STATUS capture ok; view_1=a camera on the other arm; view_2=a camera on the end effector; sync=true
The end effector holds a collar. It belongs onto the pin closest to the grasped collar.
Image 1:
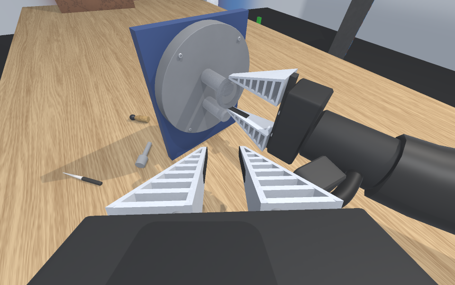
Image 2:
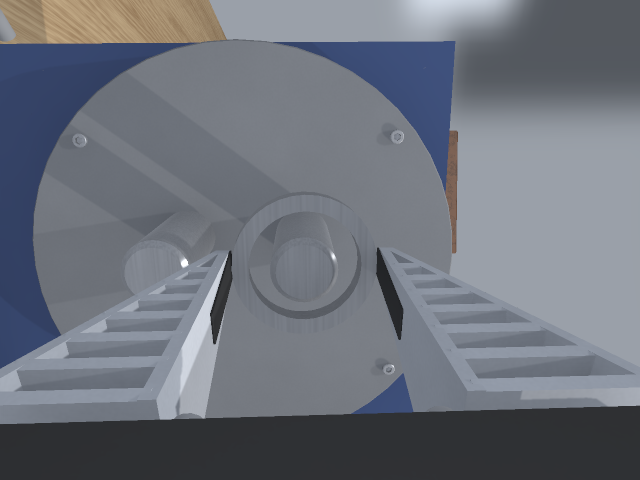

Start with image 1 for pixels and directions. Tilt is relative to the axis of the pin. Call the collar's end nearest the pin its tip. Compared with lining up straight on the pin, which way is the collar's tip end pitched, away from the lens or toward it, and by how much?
Away from the lens, 3°
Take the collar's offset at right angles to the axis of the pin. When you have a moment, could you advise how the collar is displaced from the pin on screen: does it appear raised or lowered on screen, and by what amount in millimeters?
Lowered, 3.4 mm
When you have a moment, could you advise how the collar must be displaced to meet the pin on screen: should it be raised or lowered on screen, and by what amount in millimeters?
Raised, 3.4 mm
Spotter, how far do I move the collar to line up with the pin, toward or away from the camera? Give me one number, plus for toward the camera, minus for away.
-3.8 mm
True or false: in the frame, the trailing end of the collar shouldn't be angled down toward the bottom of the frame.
False
